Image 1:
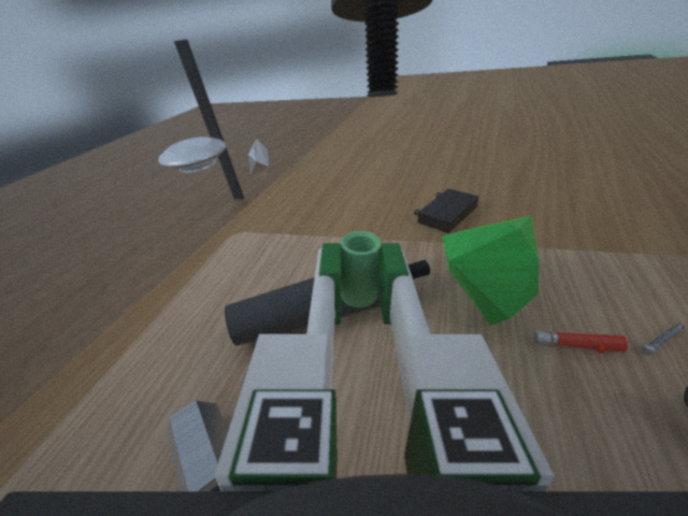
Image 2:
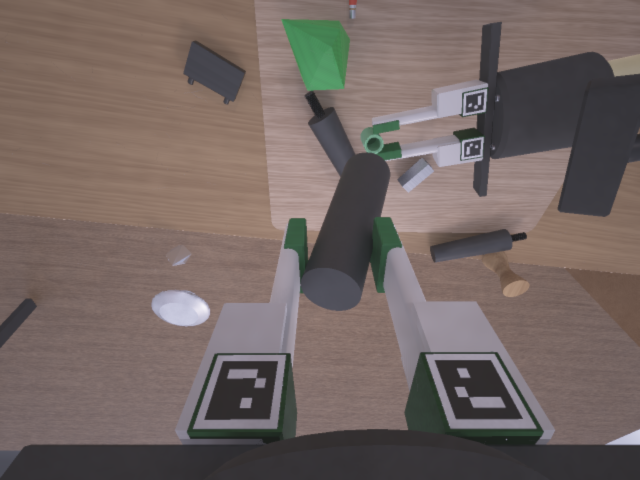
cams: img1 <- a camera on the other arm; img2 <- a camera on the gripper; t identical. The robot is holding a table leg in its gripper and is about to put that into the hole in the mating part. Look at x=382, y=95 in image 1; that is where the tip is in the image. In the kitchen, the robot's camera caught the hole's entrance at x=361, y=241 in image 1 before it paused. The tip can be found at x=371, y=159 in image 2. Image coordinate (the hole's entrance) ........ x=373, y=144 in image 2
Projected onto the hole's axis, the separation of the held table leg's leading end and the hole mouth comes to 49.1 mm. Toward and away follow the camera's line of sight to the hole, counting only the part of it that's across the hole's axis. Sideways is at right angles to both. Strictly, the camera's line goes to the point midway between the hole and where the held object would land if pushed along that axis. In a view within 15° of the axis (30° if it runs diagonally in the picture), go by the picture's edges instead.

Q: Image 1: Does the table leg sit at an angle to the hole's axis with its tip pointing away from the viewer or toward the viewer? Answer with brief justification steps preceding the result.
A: If it were straight, the table leg would be seen about 79° from end-on
It's seen about 94° from end-on
Its rear end leans 94 - 79 = 15° away from the viewer, so its tip points toward the viewer
Final answer: toward
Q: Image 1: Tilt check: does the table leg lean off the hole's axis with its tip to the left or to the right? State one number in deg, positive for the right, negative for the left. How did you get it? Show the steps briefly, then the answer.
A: Tip at x=382, y=95
10 mm back along its center line: x=382, y=57
If it were straight, that would be at x=385, y=57
The difference has a component of 2.8 px to the left
At about 3.44 px/mm, that's 2.8 / 3.44 = 0.8 mm
Its rear end leans asin(0.8 / 10) = 5° that way, so its tip points to the right
Final answer: 5
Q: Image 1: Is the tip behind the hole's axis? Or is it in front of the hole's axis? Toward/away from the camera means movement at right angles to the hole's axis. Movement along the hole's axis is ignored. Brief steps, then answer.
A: Image 1: tip at x=382, y=95, hole at x=361, y=241
Image 2: tip at x=371, y=159, hole at x=373, y=144
Let g be the gap along the axis, d the offset away from image 1's camera, and s the offset to the right in image 1
s ≈ 4.5 mm
In image 1 it looks 45.2 mm out along the axis: 0.82 g + 0.58 d - 0.01 s = 45.2
In image 2 it looks -6.0 mm across the axis (right is positive): -0.9 d + 0.44 s = -6.0
Solving: g = 48.9 mm, d = 8.9 mm
Final answer: behind
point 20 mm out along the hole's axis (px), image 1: x=363, y=194
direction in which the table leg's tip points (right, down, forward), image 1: [0.06, 0.92, 0.38]
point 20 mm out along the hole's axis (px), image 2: x=377, y=151
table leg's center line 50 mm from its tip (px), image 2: x=359, y=198
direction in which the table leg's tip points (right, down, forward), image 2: [0.26, -0.62, 0.74]
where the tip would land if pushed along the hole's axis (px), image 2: x=362, y=140
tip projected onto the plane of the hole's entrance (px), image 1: x=373, y=229
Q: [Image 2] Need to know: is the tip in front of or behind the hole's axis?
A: in front
